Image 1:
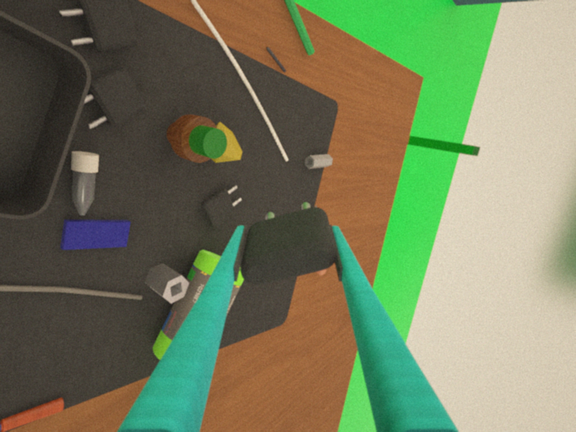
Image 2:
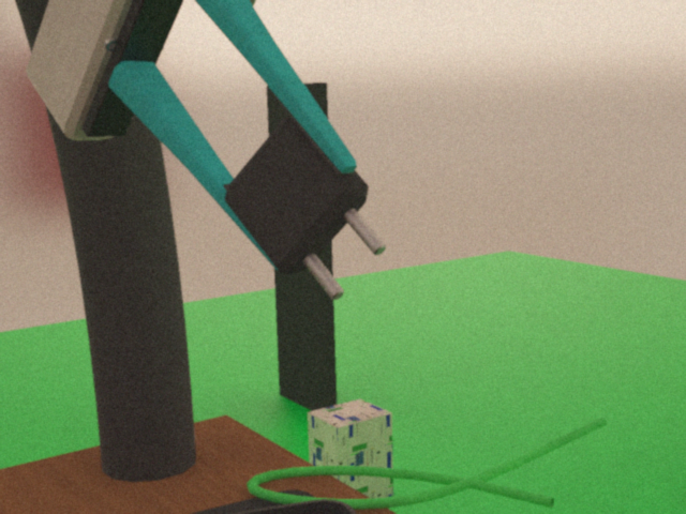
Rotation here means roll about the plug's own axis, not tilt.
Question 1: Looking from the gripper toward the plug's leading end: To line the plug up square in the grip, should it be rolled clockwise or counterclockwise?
Clockwise

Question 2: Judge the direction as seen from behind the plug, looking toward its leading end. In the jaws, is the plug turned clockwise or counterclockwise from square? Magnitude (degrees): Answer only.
Counterclockwise, 17 deg
